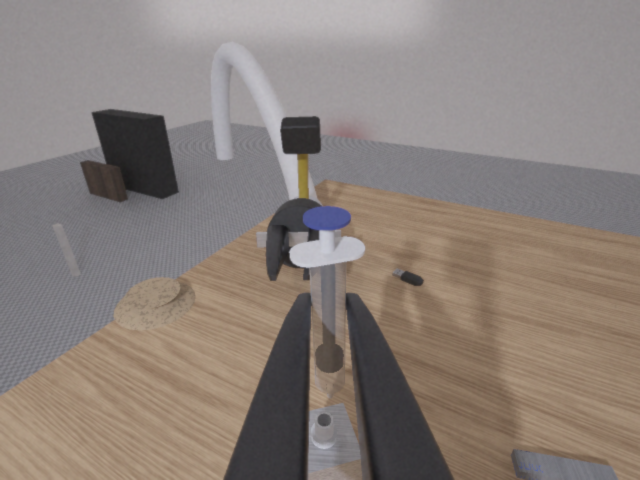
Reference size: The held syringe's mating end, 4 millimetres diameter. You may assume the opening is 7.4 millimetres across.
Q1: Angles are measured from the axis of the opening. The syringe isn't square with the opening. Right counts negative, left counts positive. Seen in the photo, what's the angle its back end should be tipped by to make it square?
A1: -2°
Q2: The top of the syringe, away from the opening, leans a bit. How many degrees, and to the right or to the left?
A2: 2° to the left
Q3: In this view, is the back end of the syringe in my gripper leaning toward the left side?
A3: Yes
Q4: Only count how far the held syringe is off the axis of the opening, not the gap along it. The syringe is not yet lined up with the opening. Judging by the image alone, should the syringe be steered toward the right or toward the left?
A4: Toward the left
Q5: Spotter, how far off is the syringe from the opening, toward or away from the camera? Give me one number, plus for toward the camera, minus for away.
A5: -6.8 mm
